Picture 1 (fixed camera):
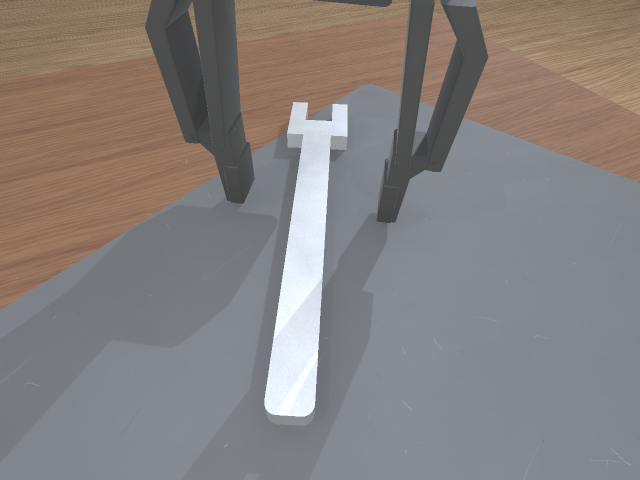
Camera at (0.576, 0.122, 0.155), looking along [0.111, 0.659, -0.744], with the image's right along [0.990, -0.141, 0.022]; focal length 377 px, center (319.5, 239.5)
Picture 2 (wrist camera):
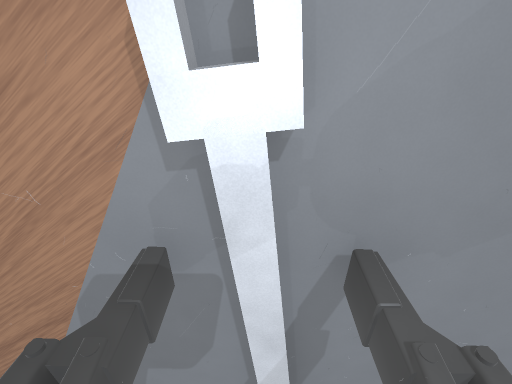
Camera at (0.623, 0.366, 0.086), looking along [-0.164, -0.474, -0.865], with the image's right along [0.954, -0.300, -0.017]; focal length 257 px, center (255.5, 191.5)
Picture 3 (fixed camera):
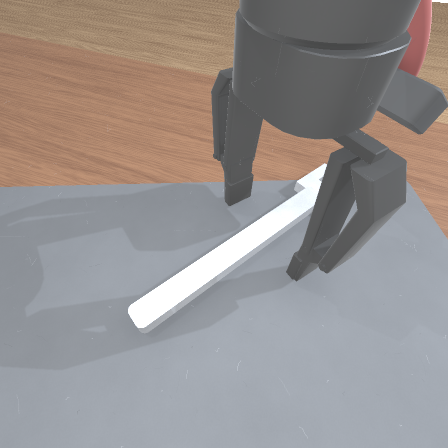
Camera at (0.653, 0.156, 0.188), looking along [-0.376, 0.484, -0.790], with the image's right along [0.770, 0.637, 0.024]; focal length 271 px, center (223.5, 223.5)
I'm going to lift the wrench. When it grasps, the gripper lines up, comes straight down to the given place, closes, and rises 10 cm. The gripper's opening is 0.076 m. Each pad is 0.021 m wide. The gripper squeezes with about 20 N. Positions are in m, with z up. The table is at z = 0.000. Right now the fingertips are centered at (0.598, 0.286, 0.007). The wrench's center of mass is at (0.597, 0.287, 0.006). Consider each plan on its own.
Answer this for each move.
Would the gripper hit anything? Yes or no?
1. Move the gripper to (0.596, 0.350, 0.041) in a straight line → No
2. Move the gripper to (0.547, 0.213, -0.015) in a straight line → Yes
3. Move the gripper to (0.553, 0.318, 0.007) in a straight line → Yes
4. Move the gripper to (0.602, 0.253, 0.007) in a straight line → No
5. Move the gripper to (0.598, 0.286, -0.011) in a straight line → Yes
